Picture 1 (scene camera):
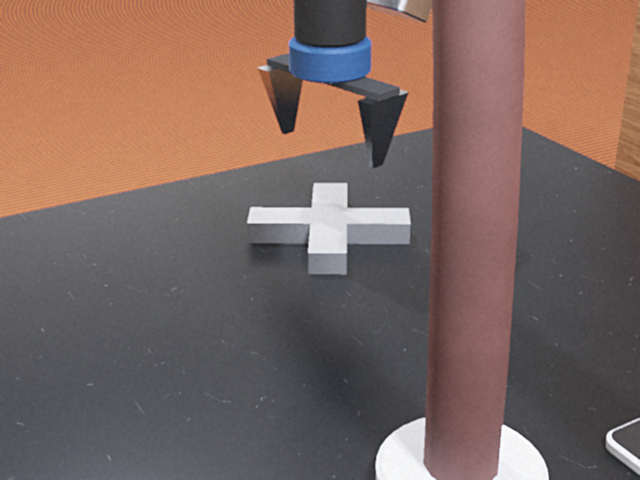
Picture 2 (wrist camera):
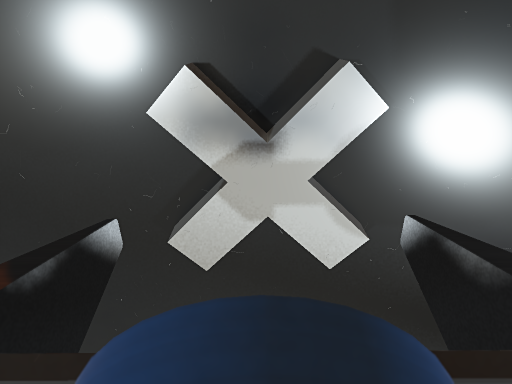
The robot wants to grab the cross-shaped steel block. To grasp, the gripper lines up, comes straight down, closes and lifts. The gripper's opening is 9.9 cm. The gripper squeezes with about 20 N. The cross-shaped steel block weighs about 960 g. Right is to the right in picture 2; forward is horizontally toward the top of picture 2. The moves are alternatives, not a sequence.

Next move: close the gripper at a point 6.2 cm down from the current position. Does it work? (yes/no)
yes

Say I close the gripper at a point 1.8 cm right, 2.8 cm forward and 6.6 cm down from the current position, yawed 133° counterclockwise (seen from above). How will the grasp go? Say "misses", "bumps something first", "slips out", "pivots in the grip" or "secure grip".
pivots in the grip

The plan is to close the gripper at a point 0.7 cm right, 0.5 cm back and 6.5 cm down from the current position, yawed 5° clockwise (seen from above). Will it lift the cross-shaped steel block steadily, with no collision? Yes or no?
Yes

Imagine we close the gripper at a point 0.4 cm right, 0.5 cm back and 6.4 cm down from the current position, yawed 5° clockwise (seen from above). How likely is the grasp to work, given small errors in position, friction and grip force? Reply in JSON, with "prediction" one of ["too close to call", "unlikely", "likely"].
{"prediction": "too close to call"}

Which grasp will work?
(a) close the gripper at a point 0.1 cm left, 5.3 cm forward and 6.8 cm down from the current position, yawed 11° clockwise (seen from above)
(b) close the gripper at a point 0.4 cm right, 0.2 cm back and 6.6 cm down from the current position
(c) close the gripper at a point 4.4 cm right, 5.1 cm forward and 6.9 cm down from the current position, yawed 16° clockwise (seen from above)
(b)

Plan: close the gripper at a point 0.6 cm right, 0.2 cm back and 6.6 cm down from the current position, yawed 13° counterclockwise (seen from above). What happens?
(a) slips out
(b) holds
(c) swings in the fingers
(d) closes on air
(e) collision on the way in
b

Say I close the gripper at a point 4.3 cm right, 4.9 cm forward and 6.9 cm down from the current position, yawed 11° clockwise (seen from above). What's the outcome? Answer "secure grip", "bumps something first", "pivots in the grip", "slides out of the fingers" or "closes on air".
slides out of the fingers

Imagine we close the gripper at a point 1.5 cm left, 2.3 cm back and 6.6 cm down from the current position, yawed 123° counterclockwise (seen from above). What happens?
A finger hits the cross-shaped steel block on the way in.

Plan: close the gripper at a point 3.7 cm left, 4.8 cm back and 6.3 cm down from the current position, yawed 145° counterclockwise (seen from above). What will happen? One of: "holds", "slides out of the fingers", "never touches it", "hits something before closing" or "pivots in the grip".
pivots in the grip

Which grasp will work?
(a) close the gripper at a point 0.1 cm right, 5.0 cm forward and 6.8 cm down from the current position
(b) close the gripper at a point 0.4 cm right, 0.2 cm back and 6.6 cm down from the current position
(b)
